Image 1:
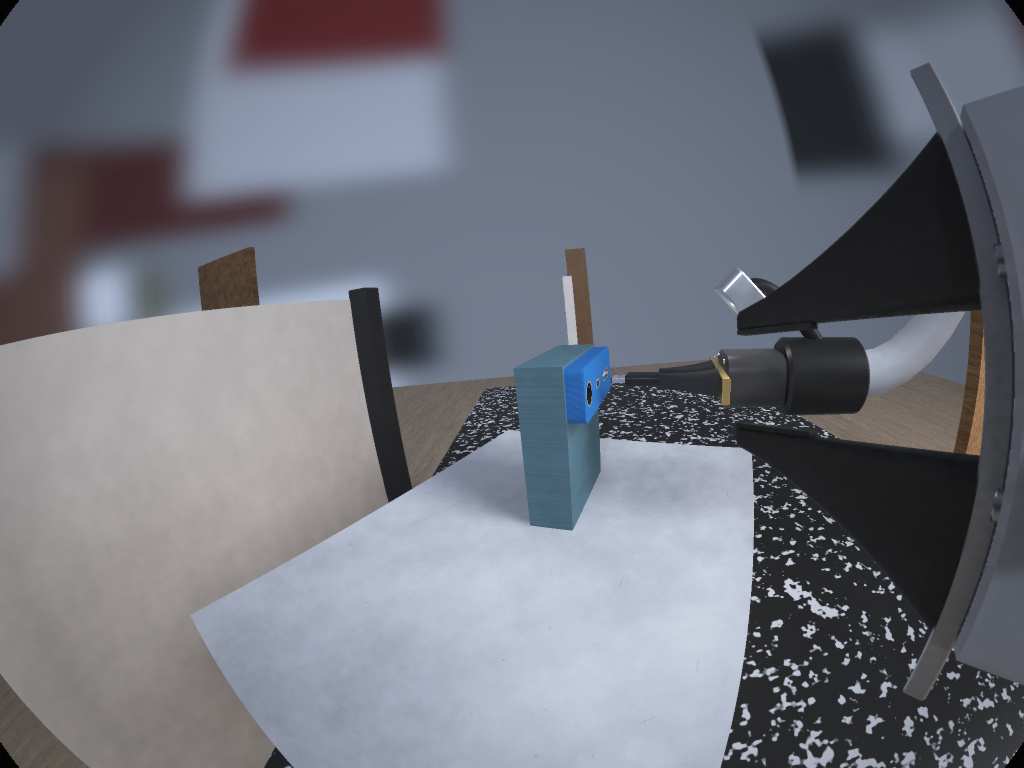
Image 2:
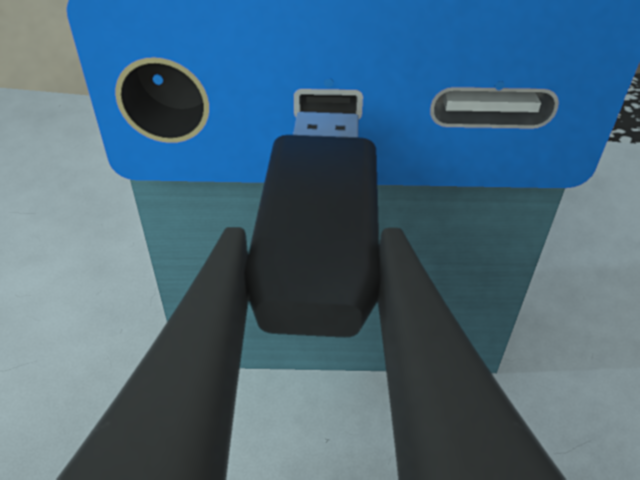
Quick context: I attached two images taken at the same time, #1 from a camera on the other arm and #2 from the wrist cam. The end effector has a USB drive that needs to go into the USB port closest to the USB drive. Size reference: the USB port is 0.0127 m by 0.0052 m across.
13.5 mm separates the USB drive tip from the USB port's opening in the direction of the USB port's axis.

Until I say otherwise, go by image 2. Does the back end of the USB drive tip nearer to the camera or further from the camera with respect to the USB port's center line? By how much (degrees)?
0 deg
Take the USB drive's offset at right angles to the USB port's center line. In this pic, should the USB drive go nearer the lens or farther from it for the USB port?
Farther
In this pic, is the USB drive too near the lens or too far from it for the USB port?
Too near
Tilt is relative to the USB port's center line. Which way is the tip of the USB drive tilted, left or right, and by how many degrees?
Right, 2 degrees
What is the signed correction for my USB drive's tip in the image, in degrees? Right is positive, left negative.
-2°
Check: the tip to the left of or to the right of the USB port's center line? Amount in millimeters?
0.1 mm left
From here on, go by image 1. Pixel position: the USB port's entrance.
(598, 382)
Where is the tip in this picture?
(613, 379)
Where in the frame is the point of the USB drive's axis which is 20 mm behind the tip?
(635, 378)
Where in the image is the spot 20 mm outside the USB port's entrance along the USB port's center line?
(620, 382)
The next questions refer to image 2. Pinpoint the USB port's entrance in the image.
(328, 105)
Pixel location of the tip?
(327, 122)
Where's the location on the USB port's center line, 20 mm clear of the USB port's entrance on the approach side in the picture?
(327, 155)
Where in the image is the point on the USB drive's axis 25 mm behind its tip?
(320, 198)
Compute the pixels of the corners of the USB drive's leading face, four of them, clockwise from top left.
(297, 111), (358, 113), (357, 134), (297, 131)
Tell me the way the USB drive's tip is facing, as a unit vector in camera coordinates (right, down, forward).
[0.06, -0.67, 0.74]
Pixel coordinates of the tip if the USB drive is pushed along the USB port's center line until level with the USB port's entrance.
(327, 91)
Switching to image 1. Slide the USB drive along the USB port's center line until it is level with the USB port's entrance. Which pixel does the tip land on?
(597, 379)
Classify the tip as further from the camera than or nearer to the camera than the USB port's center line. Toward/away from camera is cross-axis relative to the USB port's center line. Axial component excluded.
Nearer
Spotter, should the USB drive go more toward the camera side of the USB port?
No
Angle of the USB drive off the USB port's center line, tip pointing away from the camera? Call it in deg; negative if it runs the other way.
+2
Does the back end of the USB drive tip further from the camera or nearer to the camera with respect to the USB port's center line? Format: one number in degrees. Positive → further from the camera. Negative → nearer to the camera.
-2
